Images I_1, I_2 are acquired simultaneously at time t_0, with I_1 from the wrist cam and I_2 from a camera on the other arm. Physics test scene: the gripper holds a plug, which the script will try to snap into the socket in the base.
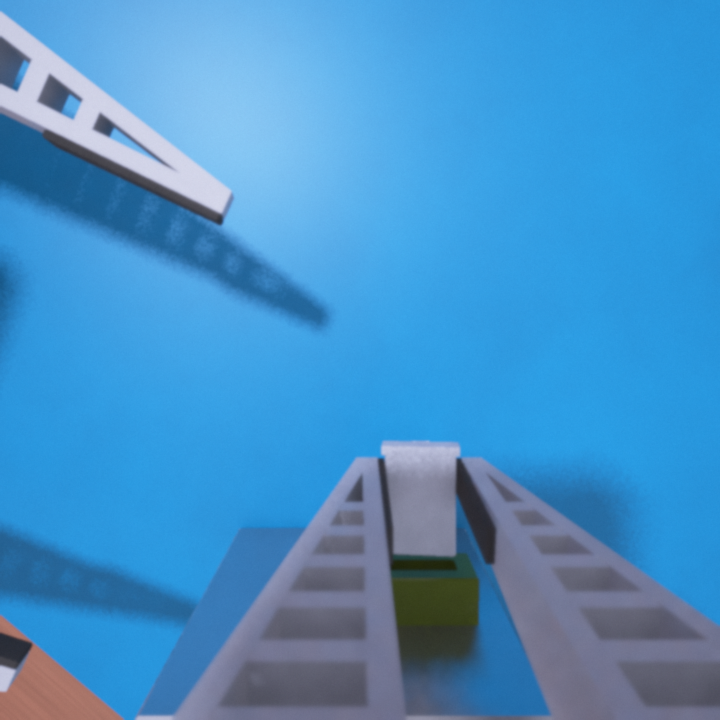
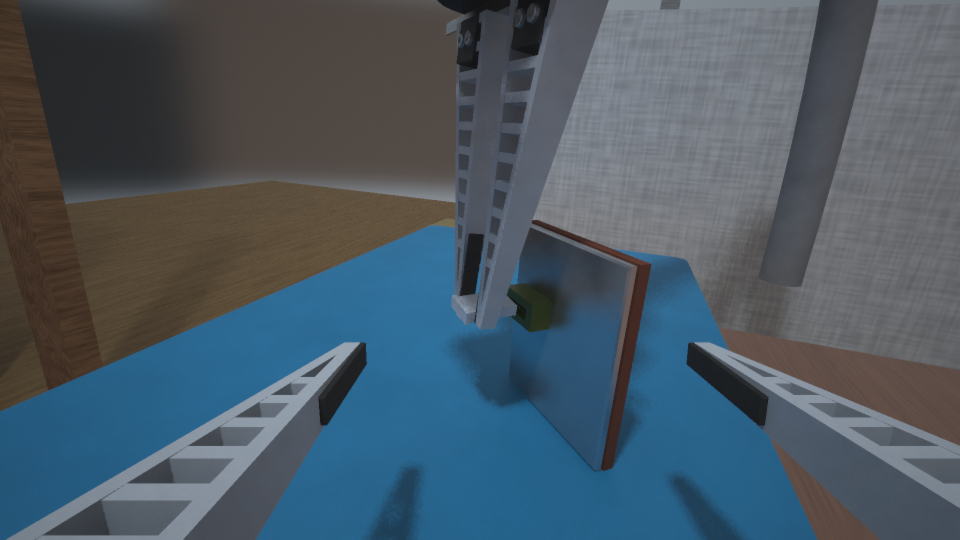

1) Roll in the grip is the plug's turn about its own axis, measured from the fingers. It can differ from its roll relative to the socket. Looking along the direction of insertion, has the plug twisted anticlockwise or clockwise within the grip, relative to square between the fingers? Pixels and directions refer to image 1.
clockwise
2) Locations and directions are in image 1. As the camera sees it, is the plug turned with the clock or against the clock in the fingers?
with
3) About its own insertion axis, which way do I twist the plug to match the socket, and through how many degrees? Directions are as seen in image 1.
Counterclockwise, through 6 degrees.
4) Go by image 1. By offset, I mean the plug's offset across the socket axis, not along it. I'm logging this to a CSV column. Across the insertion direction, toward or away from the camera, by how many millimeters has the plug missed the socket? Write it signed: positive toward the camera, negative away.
3.7
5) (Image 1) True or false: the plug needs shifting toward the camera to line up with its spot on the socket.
False
